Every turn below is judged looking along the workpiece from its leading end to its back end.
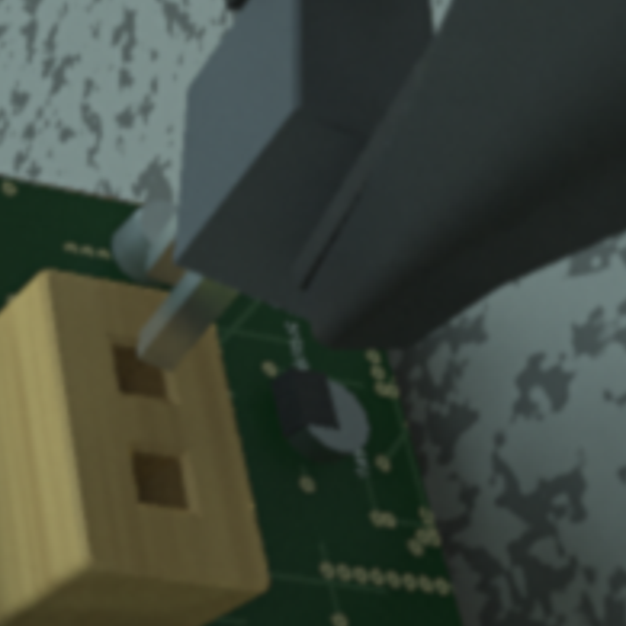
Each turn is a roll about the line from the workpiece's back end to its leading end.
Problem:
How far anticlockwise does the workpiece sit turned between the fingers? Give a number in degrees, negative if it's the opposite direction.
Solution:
18.8
